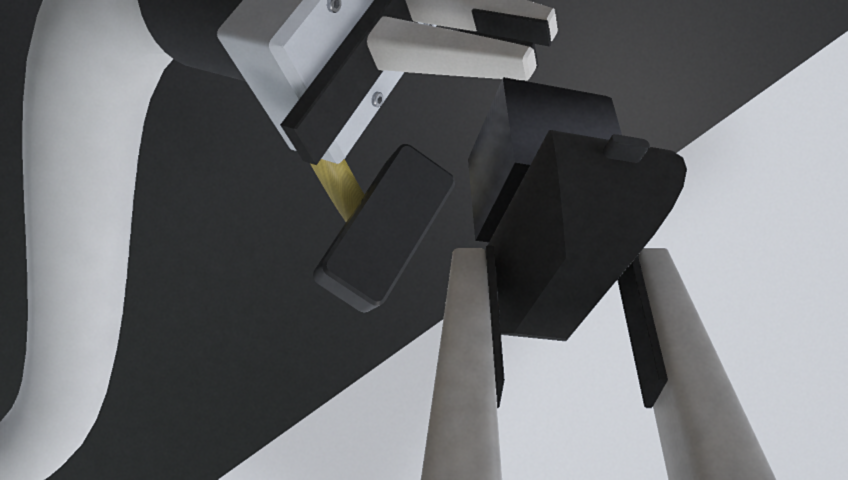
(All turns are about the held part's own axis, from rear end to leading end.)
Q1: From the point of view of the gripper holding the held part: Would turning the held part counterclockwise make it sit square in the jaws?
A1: Yes
